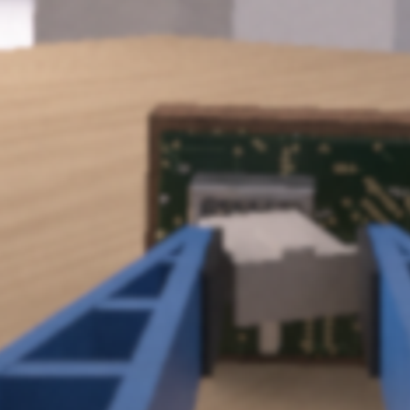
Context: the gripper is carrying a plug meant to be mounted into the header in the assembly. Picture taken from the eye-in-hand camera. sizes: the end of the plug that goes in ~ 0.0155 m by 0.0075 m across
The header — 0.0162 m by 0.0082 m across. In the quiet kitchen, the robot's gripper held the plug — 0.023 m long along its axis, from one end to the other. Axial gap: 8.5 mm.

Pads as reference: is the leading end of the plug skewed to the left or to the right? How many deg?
19 degrees left
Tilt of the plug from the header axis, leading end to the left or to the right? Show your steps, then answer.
Leading end at [249, 239]
20 mm back along its center line: [292, 280]
If it were straight, that would be at [242, 280]
The difference has a component of 49.4 px to the right
At about 7.69 px/mm, that's 49.4 / 7.69 = 6.4 mm
Its rear end leans asin(6.4 / 20) = 19° that way, so its leading end points to the left
Final answer: left
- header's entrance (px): [251, 224]
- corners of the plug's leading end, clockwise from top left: [198, 218], [298, 210], [298, 259], [198, 269]
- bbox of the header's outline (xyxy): [198, 196, 303, 251]
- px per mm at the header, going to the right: 6.4
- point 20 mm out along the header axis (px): [245, 260]
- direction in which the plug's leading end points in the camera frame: [-0.32, -0.02, 0.95]
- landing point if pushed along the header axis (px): [251, 224]
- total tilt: 19 degrees
